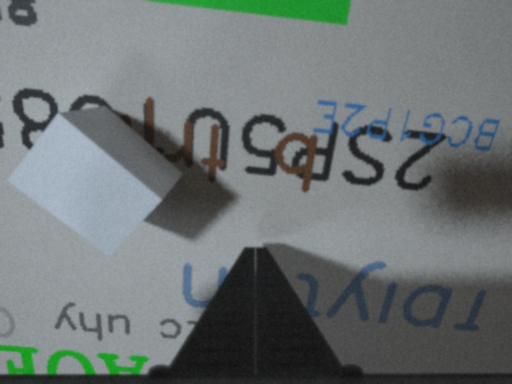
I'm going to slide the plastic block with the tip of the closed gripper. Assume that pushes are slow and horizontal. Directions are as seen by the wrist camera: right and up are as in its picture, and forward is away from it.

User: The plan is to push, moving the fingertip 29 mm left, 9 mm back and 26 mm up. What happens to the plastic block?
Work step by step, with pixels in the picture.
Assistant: The push goes from (255, 253) to (165, 179).
In the picture, it goes mostly left.
The center of mass is at (107, 176). Projected to the push's height, it's at (113, 172).
The push's line passes above the center of mass.
Pushing left, above the center of mass, turns it counterclockwise.
Answer: It slides, and turns counterclockwise by about 10° (seen from above).
